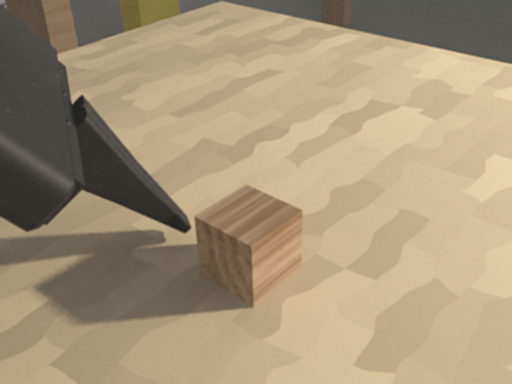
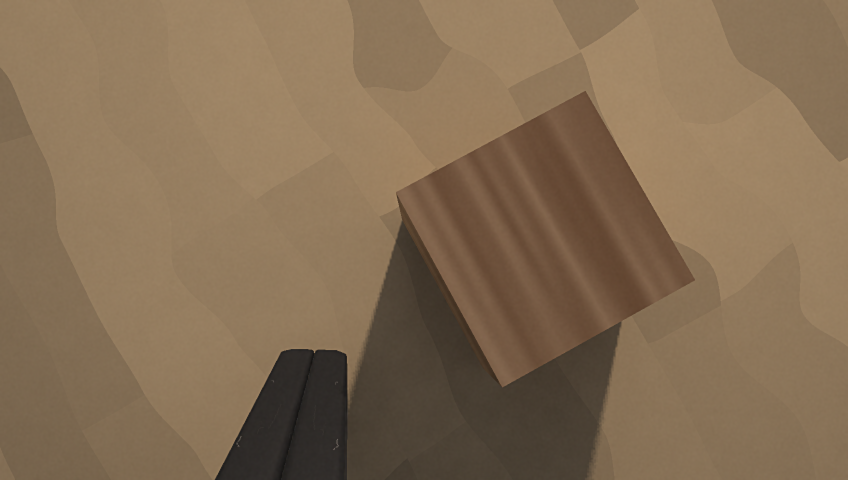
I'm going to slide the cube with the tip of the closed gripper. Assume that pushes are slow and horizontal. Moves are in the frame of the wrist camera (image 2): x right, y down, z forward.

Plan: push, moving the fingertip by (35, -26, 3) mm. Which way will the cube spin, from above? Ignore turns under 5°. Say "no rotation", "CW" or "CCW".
CW

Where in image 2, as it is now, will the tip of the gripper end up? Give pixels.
(481, 233)

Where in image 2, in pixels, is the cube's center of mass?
(527, 245)
